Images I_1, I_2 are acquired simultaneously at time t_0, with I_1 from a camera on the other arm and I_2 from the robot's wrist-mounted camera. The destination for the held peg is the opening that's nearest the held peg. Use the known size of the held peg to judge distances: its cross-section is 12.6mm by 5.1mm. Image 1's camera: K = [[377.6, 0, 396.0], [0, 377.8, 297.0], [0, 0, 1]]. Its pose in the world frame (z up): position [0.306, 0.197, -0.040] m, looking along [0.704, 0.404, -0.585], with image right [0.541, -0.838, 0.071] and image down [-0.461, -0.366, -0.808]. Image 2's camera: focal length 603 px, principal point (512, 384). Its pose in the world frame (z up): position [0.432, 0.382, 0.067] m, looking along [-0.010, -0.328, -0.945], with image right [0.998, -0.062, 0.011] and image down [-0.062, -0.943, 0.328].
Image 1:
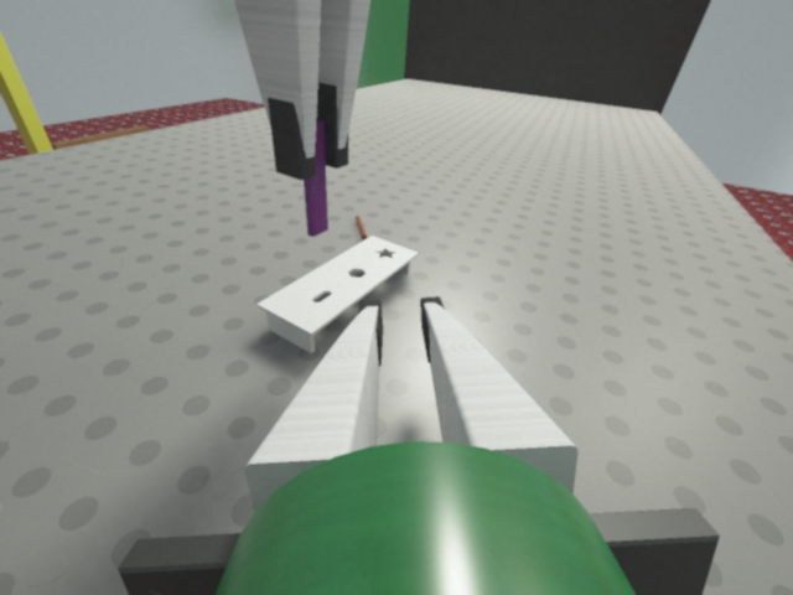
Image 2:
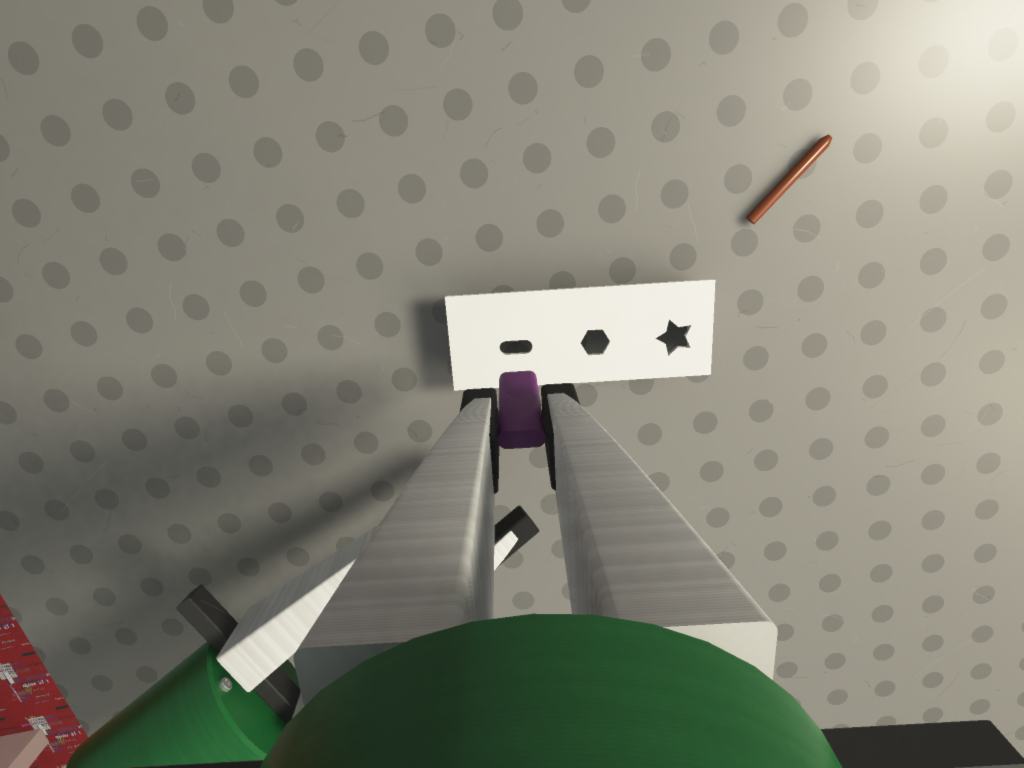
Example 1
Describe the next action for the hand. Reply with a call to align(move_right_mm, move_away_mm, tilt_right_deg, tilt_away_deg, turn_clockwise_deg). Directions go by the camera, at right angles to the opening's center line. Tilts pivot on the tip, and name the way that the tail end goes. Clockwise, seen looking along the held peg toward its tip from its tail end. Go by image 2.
align(0.0, 0.3, 0, 0, 0)
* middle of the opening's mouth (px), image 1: (322, 296)
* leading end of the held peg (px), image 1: (318, 231)
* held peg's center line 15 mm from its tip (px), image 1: (316, 202)
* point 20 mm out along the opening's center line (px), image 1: (320, 265)
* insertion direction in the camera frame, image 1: [-0.07, 0.81, 0.58]
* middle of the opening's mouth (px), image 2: (515, 347)
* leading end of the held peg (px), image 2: (517, 378)
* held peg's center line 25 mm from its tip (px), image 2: (519, 404)
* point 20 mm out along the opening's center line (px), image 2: (516, 362)
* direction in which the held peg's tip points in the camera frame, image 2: [-0.01, -0.32, 0.95]
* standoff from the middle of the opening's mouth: 40 mm
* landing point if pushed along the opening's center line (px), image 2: (515, 346)
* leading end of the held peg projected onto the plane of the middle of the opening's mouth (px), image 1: (321, 296)
